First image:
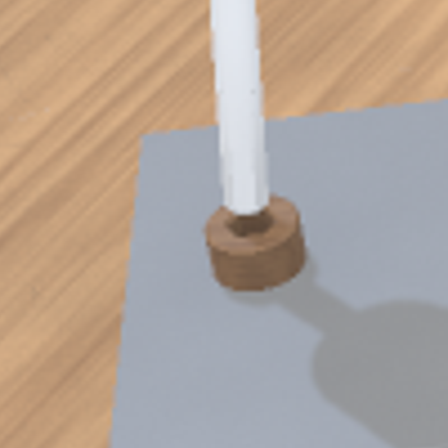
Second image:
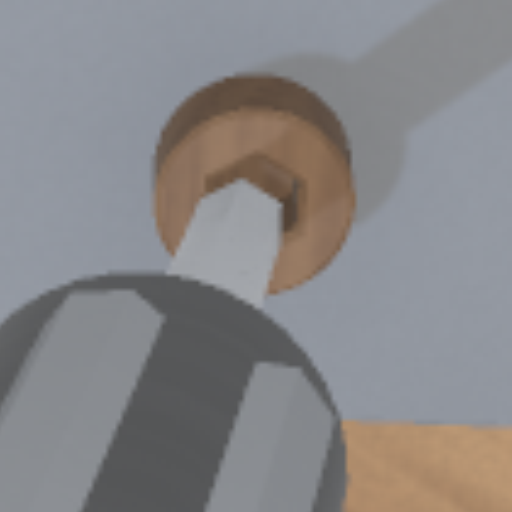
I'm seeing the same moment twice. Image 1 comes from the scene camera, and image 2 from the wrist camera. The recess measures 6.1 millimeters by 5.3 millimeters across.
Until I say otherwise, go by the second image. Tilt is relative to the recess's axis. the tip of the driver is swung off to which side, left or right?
right
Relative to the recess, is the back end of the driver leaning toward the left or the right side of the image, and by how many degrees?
Toward the left side, 6 degrees
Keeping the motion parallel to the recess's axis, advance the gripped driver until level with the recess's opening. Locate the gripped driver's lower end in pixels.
[240, 211]
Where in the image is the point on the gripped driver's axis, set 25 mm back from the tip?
[193, 341]
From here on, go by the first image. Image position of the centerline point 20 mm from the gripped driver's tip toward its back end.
[237, 71]
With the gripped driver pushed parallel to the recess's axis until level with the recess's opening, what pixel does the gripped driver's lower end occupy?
[249, 217]
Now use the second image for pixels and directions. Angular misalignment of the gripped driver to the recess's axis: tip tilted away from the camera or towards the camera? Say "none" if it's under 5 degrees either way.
Away
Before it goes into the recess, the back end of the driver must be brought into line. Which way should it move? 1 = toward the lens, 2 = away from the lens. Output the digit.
2
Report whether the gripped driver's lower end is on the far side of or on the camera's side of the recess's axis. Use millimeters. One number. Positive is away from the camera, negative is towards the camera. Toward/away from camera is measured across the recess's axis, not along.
+0.3
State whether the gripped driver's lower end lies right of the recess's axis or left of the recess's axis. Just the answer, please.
Left
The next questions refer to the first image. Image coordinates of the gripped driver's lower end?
[246, 205]
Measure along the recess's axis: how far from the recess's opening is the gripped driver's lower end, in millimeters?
2.0 mm
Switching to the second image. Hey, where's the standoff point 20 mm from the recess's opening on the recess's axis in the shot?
[260, 330]
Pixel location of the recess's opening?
[254, 206]
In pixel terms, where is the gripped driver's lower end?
[240, 222]
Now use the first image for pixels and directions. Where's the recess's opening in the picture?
[251, 221]
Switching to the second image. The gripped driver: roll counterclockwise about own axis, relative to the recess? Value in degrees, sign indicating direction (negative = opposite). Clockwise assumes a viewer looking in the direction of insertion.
+1
